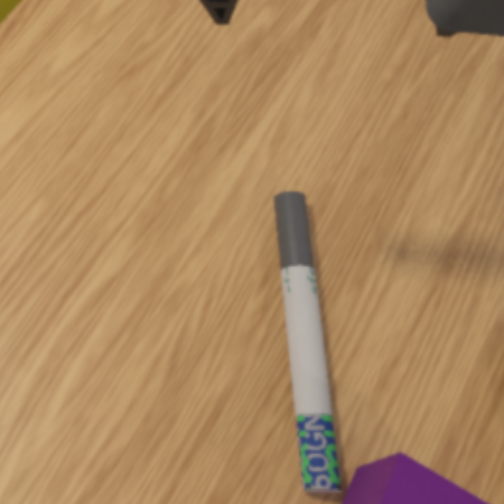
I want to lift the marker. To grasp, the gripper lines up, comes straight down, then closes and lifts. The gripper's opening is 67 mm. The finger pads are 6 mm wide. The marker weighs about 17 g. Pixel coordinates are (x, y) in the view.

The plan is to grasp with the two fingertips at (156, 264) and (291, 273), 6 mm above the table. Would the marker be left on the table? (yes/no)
yes
